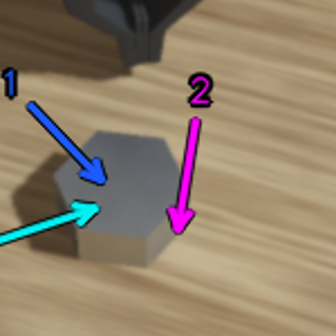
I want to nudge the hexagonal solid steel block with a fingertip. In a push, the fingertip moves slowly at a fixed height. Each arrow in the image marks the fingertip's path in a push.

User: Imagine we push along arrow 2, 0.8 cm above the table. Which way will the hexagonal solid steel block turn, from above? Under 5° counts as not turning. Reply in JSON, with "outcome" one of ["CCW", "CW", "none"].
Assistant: {"outcome": "CW"}

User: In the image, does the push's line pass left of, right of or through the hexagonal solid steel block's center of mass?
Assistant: Right of it

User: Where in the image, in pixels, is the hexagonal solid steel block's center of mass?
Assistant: (122, 198)

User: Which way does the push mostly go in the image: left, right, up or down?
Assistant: down

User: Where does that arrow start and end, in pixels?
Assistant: From (195, 121) to (178, 229)
